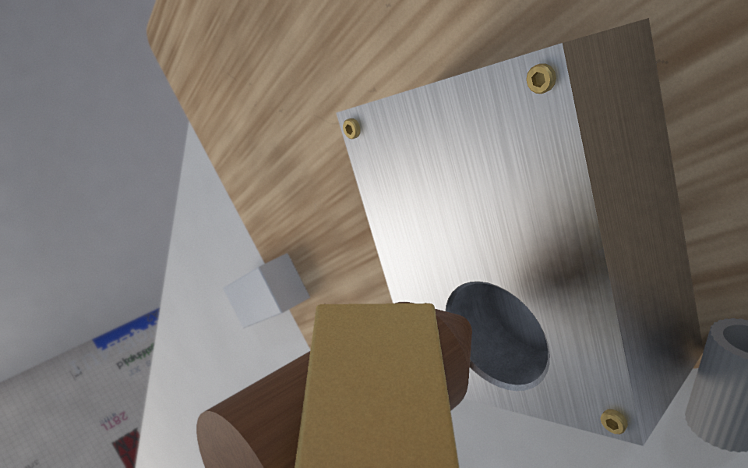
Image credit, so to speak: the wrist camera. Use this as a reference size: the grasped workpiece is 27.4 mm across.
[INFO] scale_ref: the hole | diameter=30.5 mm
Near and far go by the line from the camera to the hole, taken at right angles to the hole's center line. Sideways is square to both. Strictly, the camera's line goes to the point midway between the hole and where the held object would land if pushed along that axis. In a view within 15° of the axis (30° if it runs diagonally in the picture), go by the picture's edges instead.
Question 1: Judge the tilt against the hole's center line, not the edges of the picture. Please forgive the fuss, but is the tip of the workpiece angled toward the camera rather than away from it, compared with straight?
No

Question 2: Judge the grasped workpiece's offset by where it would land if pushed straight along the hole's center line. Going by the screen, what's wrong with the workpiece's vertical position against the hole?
It's high

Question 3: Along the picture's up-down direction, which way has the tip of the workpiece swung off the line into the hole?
Downward

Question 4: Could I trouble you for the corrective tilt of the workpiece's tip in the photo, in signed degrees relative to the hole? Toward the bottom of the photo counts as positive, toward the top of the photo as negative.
-2°

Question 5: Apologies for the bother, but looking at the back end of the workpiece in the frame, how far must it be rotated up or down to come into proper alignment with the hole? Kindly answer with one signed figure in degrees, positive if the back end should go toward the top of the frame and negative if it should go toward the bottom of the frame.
-2°
